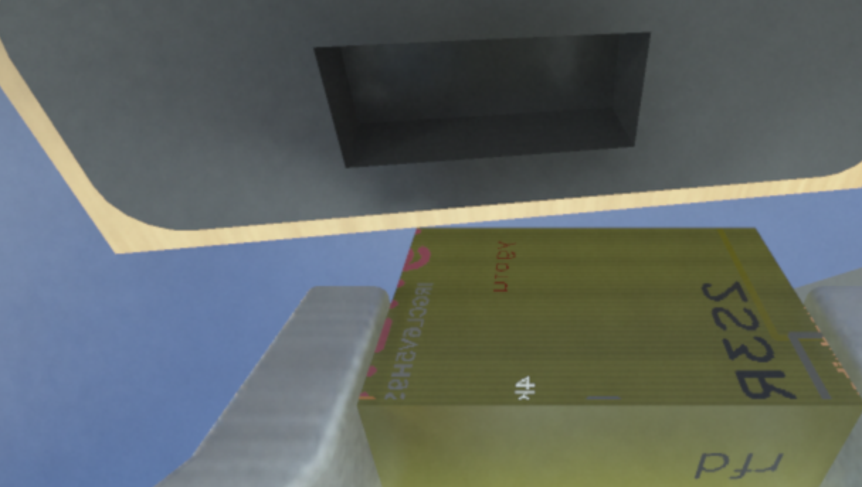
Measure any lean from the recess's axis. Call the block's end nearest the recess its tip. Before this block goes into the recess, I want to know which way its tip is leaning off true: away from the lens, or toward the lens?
Away from the lens

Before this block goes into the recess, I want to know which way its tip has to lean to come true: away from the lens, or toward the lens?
Toward the lens

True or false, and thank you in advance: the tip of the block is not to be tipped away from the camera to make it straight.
True

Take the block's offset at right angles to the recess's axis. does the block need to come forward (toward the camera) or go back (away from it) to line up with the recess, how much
forward, 18 mm

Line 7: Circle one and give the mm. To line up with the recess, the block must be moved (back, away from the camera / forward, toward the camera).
Forward, toward the camera, 18 mm

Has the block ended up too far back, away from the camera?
Yes

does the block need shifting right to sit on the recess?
no

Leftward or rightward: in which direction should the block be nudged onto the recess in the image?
Leftward

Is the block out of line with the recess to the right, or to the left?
right

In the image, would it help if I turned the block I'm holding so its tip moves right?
No

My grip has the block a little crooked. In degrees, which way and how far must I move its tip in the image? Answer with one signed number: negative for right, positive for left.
7°
